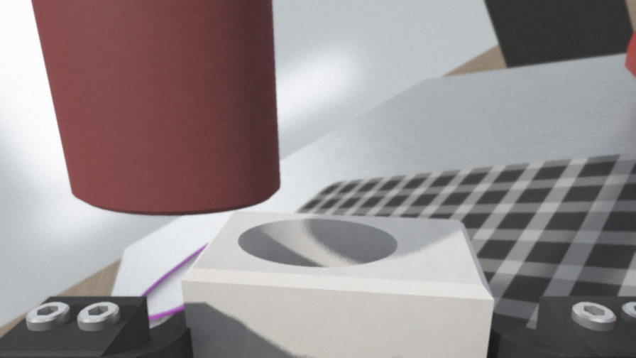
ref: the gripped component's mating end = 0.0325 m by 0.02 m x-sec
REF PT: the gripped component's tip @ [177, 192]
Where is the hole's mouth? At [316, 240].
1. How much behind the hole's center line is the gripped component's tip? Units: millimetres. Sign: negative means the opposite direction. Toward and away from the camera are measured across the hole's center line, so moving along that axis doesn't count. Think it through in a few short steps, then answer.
Tip at [177, 192], hole at [316, 240]
Gap along the axis ≈ 20.1 mm
Pushed straight in, it lands at [191, 302]
Its miss has a component of 50.0 px toward the viewer
Scale that way ≈ 2.66 px/mm
Offset = 50.0 / 2.66 = 18.8 mm
Final answer: -18.8
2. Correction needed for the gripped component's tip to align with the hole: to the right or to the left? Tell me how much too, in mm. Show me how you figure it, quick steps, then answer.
Tip at [177, 192], hole at [316, 240]
Gap along the axis ≈ 20.1 mm
Pushed straight in, it lands at [191, 302]
Its miss has a component of 127.0 px to the left
Scale that way ≈ 5.21 px/mm
Offset = 127.0 / 5.21 = 24.4 mm
Final answer: Right, 24.4 mm
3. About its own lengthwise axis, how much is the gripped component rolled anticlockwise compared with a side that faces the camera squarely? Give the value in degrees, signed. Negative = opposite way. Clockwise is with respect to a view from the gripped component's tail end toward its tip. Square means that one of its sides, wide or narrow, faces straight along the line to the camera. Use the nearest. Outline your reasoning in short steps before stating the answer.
Across its tip, its midline runs from [89, 189] to [270, 195]
Square to the camera, that would run from [71, 205] to [270, 180]
So it's rolled about 26° clockwise
Final answer: -26
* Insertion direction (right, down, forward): [0.01, 0.94, 0.34]
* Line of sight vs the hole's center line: 63 deg
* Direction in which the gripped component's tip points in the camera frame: [0.01, 0.94, 0.34]
